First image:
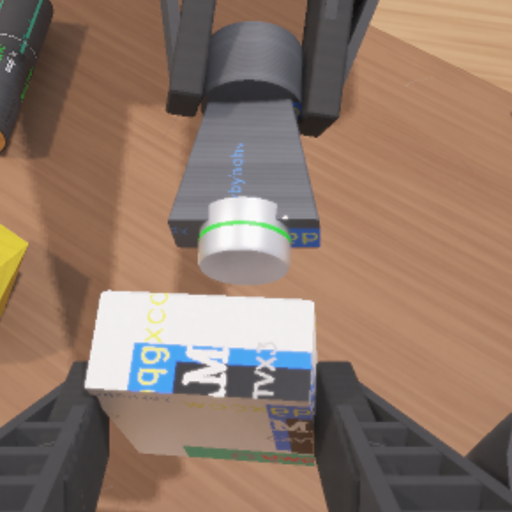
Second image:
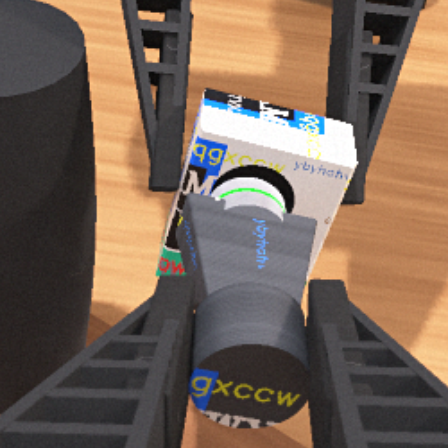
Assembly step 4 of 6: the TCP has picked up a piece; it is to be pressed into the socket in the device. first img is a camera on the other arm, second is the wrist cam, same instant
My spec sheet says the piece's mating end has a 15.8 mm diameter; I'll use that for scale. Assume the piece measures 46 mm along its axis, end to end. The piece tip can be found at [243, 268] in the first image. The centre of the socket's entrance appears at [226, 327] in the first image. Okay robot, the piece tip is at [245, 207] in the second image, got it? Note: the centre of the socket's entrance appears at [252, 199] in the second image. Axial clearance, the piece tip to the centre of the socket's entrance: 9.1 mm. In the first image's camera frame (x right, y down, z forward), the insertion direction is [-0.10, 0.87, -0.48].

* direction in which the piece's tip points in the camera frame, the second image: [-0.02, -0.53, 0.85]
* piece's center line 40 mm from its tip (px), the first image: [252, 77]
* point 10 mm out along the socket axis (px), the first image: [231, 273]
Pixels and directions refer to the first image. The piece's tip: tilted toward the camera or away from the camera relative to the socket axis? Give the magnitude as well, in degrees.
0°
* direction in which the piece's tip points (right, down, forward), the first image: [-0.06, 0.88, -0.48]
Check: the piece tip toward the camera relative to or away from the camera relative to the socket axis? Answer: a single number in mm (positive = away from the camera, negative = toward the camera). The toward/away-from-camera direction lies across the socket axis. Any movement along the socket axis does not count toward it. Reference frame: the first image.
-5
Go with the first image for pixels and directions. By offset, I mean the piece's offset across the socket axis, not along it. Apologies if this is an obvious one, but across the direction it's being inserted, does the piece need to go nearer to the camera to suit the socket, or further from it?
further
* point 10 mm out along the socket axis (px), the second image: [251, 229]
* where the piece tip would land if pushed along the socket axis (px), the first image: [239, 318]
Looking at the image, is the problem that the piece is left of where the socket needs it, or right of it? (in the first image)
It's right of it.
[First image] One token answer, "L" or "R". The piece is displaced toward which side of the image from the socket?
R
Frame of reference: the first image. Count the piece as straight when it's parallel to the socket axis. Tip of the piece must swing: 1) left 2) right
1
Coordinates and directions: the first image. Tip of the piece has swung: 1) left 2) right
2
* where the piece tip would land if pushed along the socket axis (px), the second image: [246, 180]
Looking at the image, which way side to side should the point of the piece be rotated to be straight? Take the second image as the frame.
Right
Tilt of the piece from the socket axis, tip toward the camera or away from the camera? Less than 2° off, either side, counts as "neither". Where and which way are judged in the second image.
neither
